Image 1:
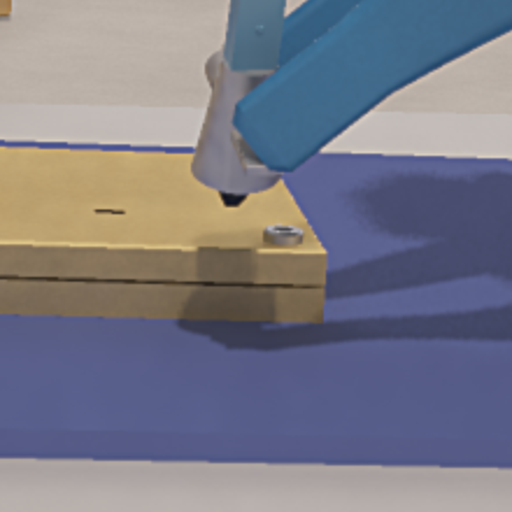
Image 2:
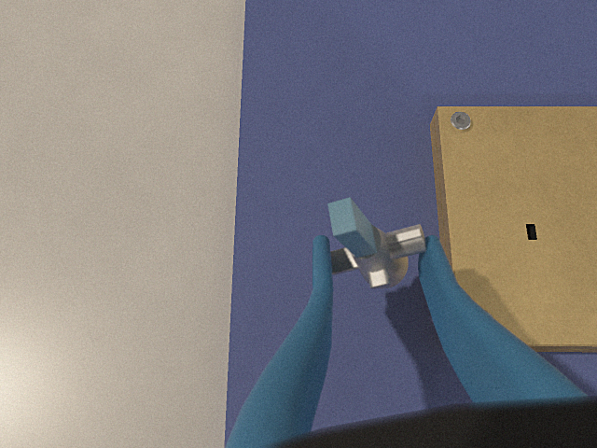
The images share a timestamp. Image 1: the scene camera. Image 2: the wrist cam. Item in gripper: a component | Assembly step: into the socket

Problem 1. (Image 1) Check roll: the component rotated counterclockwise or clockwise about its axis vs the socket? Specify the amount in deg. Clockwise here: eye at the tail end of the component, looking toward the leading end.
9 deg counterclockwise

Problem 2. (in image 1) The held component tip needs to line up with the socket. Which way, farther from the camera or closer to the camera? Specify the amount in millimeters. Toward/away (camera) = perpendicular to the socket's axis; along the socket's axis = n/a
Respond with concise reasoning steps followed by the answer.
Image 1: leading end at [231, 205], socket at [109, 211]
Image 2: leading end at [388, 268], socket at [531, 231]
Let g be the gap along the axis, d the offset away from image 1's camera, and s the offset to the right in image 1
s ≈ 16.4 mm
In image 1 it looks 1.6 mm out along the axis: 0.98 g + 0.22 d = 1.6
In image 2 it looks -14.5 mm across the axis (down is positive): 0.72 d + 0.7 s = -14.5
Solving: g = 9.7 mm, d = -36.1 mm
Answer: 36.1 mm farther

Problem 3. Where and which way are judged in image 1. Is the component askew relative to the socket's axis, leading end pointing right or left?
left

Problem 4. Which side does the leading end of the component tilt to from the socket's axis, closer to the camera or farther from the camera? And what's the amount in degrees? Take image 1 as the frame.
21 deg farther

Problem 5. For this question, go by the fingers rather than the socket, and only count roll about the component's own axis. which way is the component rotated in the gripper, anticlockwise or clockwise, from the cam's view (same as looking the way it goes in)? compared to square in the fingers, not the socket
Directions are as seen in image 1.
anticlockwise
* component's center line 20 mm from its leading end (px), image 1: [248, 74]
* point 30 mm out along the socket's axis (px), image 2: [589, 181]
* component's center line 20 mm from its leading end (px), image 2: [366, 243]
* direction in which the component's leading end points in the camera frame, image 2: [0.36, 0.31, 0.88]
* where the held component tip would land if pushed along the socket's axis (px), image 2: [382, 279]
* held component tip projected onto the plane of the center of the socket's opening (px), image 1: [226, 278]
